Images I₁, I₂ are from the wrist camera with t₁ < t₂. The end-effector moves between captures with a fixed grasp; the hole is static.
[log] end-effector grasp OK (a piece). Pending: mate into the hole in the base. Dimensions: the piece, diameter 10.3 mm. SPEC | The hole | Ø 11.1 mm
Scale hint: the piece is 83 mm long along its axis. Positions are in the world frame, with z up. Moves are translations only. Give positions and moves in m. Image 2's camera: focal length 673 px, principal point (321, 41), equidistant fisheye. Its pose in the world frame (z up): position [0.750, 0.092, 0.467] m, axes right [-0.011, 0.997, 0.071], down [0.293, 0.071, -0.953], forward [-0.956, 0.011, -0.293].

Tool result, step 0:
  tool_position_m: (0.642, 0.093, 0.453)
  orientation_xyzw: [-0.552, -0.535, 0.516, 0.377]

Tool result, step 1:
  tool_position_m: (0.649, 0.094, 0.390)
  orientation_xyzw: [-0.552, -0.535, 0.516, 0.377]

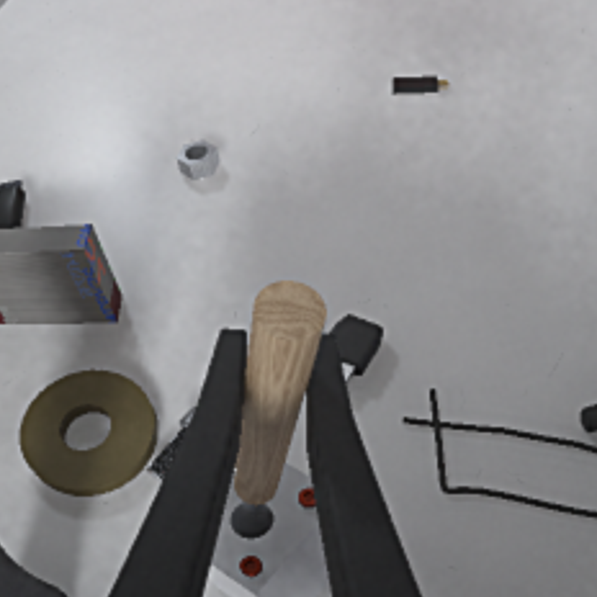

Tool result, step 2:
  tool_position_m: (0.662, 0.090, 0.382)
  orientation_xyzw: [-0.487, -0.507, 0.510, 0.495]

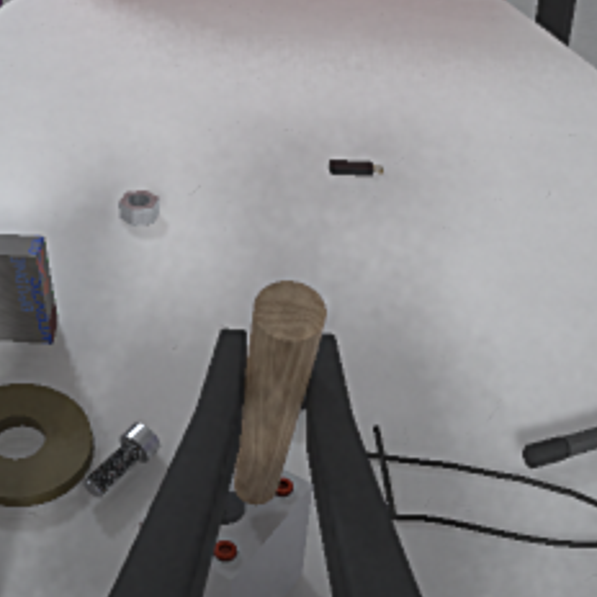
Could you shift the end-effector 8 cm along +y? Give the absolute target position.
(0.662, 0.170, 0.382)
